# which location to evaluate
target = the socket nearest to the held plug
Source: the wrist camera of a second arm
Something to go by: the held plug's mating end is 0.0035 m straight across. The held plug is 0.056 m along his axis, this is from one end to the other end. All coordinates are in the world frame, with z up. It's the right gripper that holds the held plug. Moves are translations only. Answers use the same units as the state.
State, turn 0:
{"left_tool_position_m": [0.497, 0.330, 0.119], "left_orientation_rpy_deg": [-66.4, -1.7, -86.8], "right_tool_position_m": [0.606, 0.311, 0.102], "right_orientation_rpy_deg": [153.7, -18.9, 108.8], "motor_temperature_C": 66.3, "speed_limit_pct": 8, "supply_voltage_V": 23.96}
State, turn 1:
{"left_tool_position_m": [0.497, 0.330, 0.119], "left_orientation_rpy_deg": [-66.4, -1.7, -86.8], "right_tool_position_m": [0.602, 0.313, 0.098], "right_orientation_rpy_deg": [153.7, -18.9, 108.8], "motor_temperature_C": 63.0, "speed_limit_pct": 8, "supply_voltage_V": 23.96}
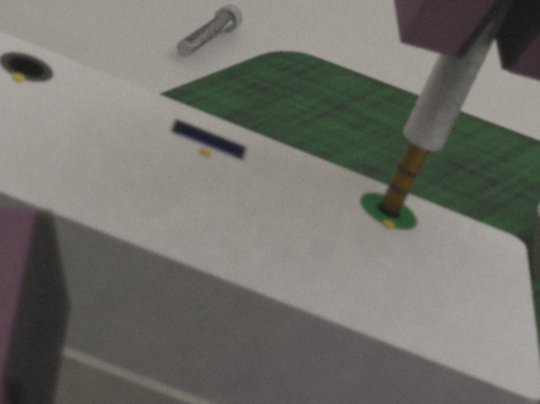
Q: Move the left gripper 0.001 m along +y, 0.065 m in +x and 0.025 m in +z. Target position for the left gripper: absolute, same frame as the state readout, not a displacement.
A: [0.562, 0.331, 0.144]

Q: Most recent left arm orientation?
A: [-66.4, -1.7, -86.8]
